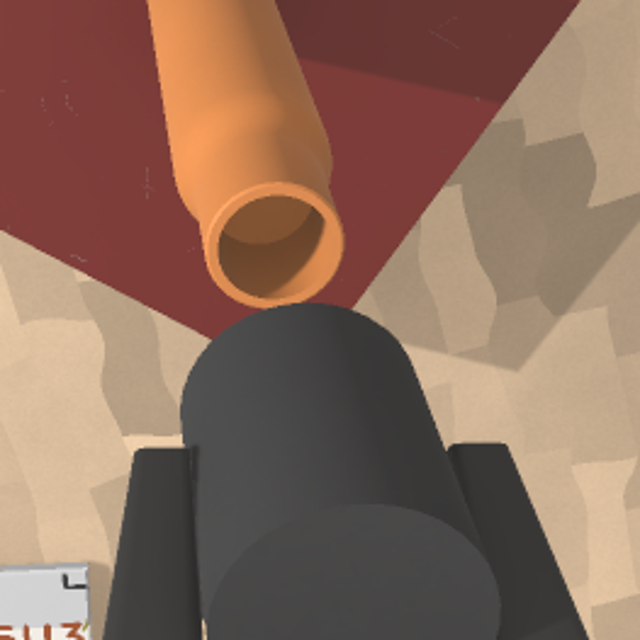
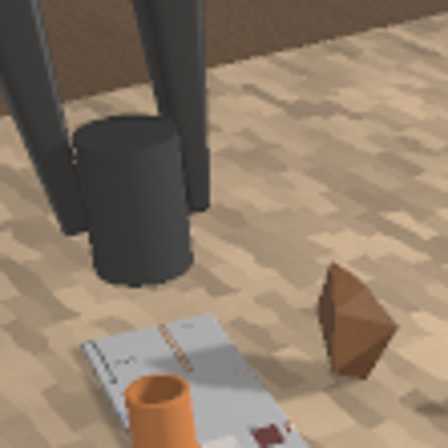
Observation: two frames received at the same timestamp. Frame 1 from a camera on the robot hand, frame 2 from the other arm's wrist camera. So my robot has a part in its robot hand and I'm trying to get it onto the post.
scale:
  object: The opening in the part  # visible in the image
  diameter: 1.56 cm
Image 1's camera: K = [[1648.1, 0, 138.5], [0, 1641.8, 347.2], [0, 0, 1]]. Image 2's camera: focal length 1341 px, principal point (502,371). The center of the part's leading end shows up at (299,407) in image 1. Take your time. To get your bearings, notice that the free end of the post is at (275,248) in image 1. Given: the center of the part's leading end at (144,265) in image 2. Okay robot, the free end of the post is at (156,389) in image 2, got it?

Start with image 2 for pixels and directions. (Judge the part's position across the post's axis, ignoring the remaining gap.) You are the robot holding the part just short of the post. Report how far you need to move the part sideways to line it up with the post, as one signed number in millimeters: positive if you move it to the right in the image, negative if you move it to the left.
-1 mm
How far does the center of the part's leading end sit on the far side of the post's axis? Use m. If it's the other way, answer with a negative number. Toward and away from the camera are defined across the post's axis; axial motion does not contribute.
+0.001
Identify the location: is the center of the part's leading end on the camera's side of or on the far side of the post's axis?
Far side
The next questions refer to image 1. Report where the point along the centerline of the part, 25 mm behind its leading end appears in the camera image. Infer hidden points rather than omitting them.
(343,584)
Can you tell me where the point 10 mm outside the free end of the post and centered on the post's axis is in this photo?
(286,292)
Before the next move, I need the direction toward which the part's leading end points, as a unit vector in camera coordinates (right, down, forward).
[-0.04, -0.48, 0.88]
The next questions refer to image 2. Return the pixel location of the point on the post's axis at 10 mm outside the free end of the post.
(151,351)
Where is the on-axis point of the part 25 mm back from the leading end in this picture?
(128,154)
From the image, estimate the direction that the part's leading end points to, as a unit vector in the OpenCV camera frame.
[-0.01, 0.85, 0.53]
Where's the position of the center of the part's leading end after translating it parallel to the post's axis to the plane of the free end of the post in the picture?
(161,386)
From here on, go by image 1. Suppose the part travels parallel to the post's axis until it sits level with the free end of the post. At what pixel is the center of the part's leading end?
(261,254)
